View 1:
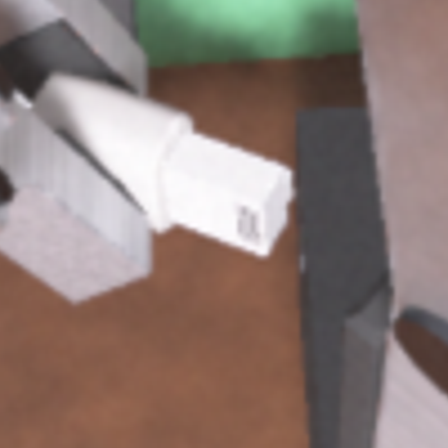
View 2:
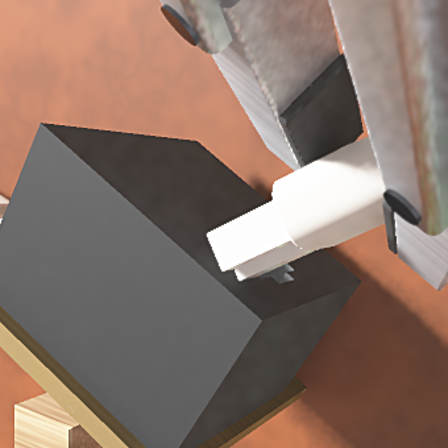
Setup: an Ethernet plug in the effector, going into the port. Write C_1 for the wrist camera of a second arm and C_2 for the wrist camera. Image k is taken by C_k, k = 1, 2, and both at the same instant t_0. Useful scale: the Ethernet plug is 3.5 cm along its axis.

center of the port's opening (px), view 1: [301, 251]
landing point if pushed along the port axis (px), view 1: [301, 211]
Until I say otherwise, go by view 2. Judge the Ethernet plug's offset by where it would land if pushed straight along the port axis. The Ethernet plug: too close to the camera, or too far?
Too close
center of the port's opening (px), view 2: [265, 262]
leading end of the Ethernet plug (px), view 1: [274, 212]
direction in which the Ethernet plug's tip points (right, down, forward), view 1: [0.90, 0.38, -0.22]
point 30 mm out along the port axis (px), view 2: [347, 131]
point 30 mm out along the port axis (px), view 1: [86, 262]
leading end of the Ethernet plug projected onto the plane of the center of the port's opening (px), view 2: [224, 266]
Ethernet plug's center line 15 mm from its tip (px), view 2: [305, 216]
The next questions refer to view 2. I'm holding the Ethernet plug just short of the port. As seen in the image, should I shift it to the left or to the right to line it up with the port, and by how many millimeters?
To the right, 5.8 mm
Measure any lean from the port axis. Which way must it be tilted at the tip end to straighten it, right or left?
right
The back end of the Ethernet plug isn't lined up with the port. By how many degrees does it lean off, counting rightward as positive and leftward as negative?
+27°
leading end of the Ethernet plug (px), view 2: [234, 250]
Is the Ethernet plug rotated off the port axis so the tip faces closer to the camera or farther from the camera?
farther
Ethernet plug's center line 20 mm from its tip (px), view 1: [143, 162]
